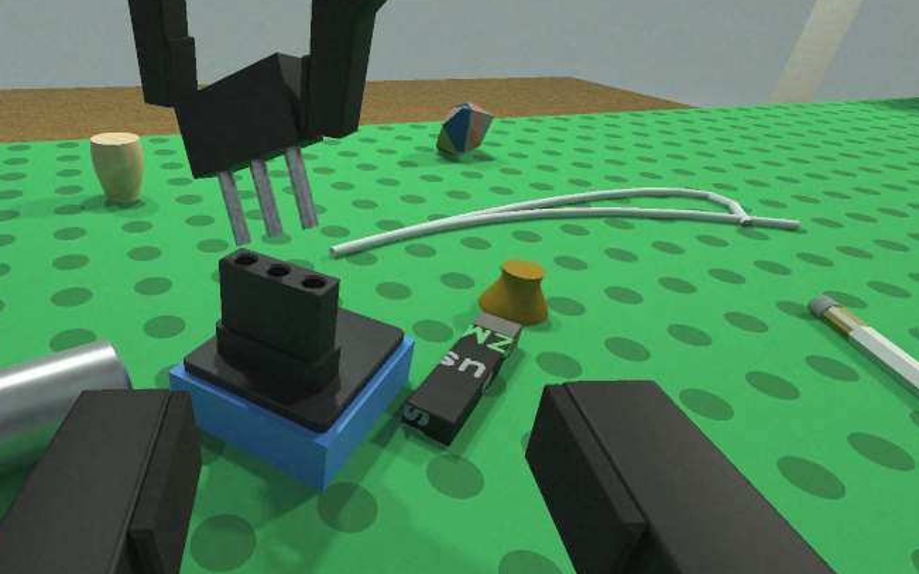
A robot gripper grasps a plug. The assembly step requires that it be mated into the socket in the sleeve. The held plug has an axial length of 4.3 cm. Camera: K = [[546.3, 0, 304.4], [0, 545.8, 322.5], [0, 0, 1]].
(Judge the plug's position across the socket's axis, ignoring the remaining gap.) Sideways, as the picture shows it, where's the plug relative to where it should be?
Too far left

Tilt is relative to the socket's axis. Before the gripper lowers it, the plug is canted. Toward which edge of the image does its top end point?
Left

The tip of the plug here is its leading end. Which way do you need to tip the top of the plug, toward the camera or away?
toward

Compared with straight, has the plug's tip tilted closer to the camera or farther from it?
Closer to the camera.

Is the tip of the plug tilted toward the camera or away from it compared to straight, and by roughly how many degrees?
Toward the camera, 23.9°

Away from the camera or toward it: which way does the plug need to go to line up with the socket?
toward

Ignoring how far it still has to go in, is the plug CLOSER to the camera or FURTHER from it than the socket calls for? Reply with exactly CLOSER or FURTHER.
FURTHER
